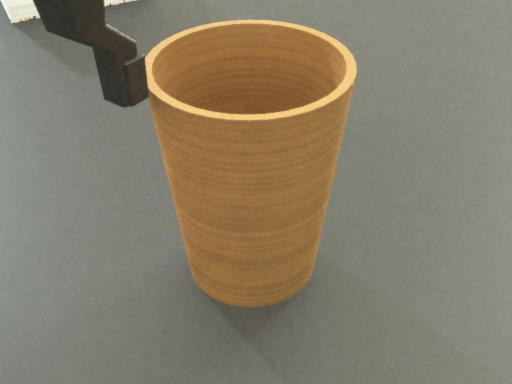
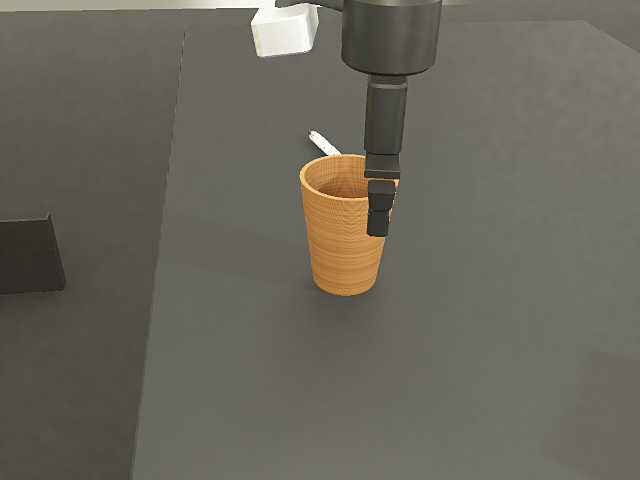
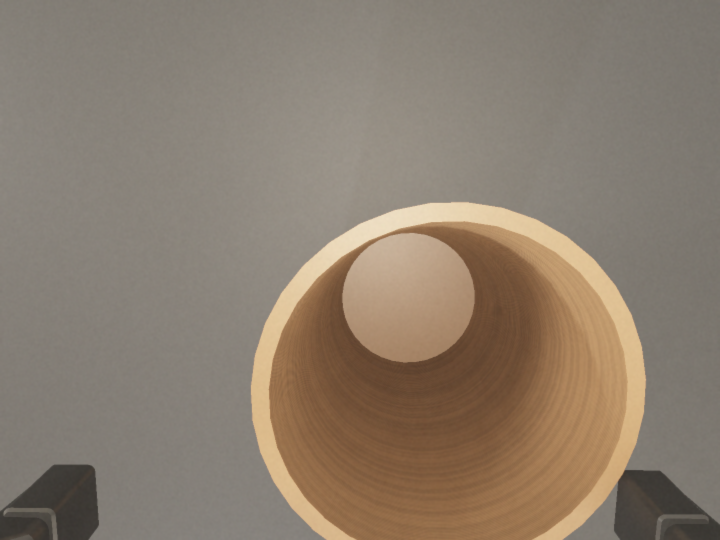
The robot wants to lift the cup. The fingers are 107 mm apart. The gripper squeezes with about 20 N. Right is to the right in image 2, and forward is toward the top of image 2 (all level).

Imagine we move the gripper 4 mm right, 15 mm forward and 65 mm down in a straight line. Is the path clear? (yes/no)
no
